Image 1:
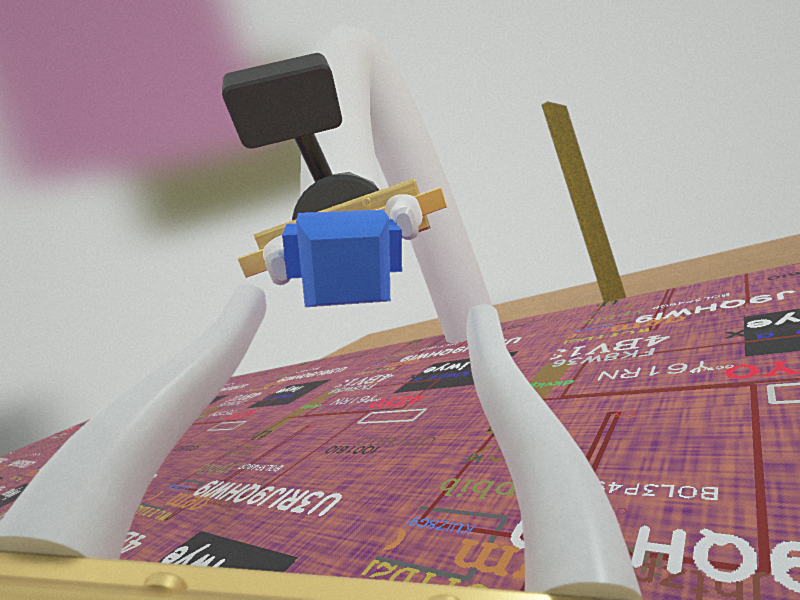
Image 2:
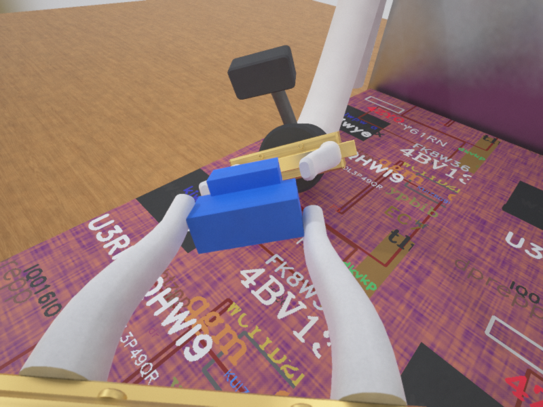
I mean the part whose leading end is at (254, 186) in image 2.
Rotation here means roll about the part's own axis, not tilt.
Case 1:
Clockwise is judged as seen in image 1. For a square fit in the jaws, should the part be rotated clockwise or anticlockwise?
anticlockwise
